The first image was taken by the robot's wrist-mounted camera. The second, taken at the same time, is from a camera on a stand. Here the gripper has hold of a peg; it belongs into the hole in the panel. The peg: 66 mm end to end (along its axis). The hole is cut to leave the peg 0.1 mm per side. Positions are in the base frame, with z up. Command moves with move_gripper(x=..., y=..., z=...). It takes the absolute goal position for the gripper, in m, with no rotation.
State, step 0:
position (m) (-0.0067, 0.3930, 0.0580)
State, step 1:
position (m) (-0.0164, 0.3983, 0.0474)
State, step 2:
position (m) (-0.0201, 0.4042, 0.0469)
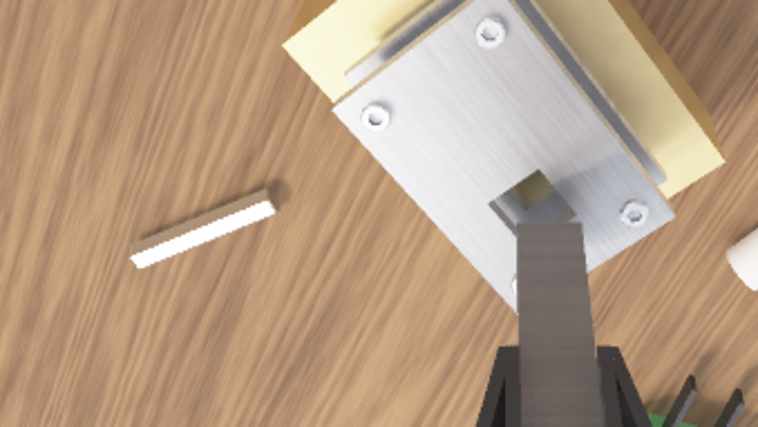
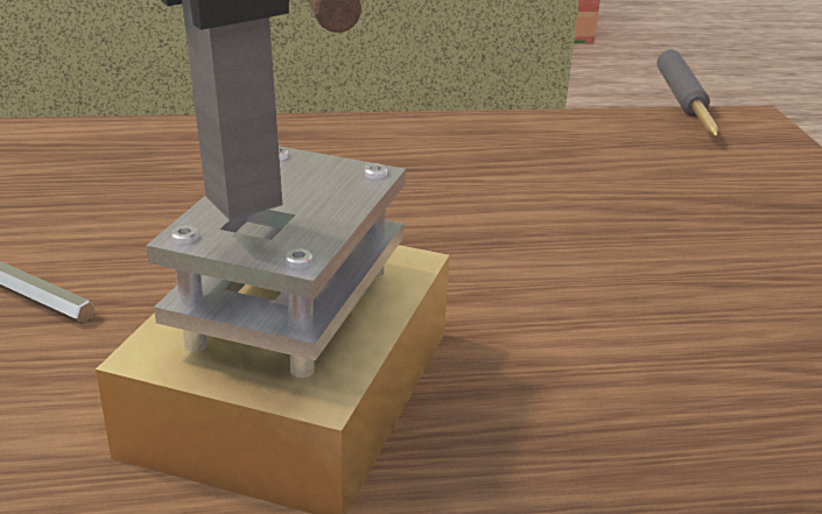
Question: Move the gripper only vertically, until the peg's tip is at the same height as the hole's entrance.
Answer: move_gripper(x=-0.0201, y=0.4042, z=0.0396)
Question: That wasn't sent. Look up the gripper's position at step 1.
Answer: (-0.0164, 0.3983, 0.0474)
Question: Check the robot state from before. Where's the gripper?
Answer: (-0.0201, 0.4042, 0.0469)
